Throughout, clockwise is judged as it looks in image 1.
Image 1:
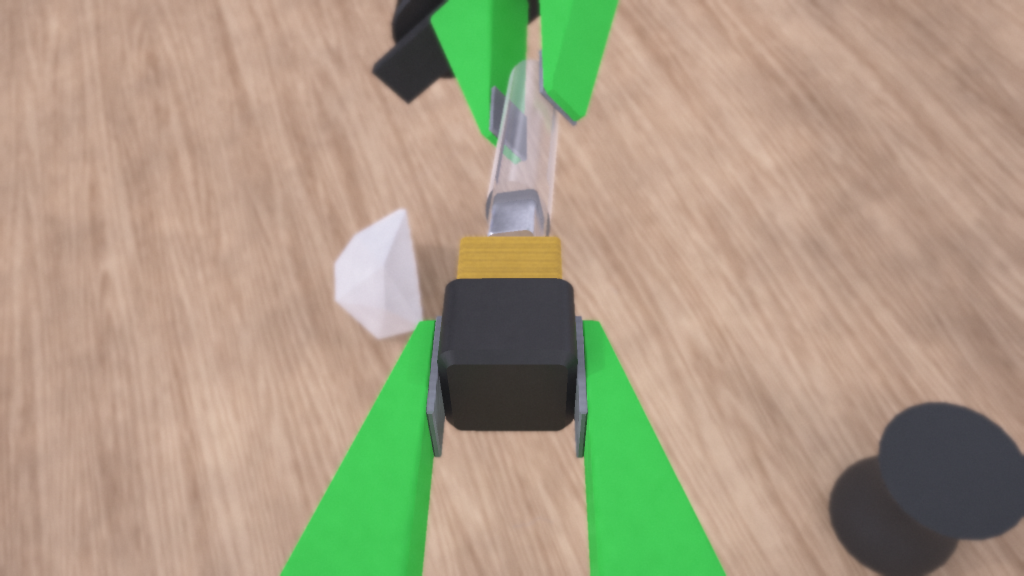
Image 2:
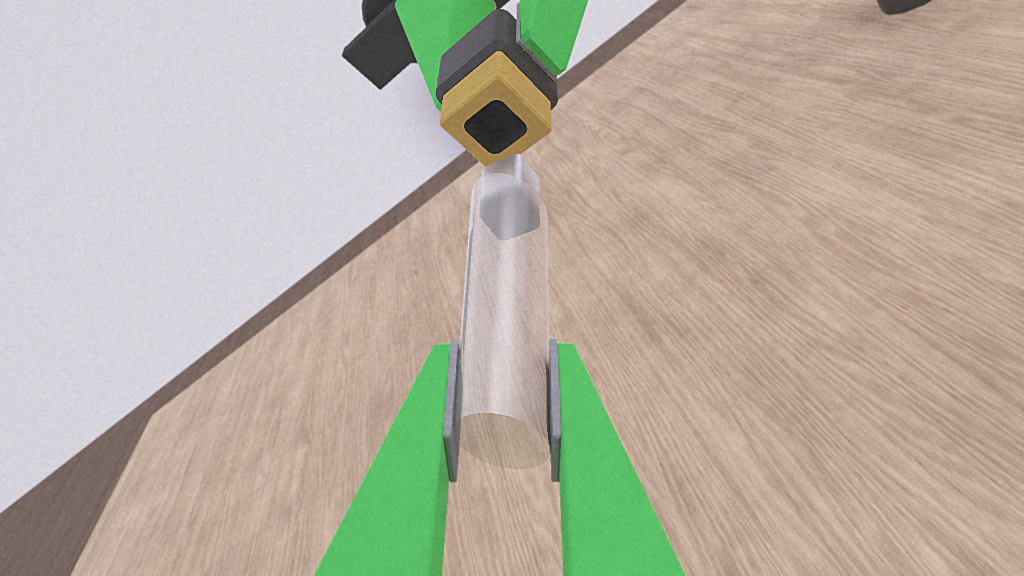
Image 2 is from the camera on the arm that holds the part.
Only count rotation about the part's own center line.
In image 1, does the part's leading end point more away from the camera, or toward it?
toward
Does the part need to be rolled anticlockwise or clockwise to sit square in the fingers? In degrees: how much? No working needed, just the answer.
anticlockwise, 29 degrees
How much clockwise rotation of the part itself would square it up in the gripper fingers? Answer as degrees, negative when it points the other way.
-29
